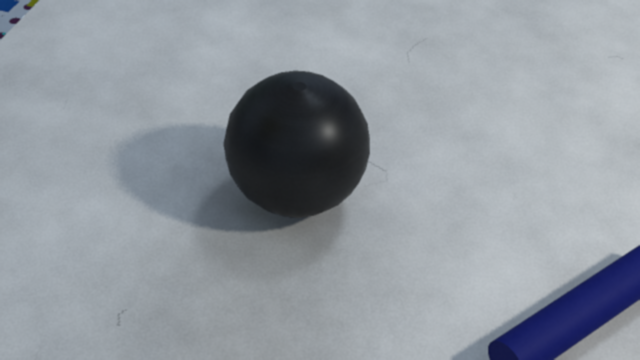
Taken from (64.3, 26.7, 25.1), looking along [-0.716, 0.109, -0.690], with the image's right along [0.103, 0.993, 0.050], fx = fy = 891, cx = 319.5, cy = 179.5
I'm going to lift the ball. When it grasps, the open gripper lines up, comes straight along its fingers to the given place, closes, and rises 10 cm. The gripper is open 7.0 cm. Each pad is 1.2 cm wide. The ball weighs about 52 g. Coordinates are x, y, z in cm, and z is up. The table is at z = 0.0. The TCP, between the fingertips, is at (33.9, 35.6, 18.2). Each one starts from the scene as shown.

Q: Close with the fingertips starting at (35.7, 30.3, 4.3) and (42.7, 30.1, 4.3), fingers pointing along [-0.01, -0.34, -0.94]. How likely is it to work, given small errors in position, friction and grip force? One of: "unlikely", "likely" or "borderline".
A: borderline

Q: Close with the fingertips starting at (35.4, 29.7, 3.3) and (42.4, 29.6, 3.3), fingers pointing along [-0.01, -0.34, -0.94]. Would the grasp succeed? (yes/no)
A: yes

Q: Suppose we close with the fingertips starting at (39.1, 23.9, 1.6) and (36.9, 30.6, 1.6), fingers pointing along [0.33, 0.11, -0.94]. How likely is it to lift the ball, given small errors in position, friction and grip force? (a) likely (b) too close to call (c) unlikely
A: c

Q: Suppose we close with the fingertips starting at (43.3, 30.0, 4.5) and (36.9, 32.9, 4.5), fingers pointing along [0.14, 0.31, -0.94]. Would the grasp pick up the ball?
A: No.

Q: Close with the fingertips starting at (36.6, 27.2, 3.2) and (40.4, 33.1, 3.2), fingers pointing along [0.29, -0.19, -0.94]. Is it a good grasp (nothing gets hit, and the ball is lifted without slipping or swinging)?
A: Yes.

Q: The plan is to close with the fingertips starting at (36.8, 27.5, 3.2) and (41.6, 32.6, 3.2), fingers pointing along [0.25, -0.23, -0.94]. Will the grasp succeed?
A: Yes.

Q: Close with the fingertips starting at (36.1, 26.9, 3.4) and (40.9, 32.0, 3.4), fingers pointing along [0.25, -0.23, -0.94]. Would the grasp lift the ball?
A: Yes

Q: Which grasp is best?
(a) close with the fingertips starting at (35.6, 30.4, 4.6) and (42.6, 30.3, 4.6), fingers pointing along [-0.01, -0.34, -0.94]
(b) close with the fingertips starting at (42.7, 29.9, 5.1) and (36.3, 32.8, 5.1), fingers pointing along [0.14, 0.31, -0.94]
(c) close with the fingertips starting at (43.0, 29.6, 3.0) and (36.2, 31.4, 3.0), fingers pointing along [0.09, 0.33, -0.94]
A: (c)
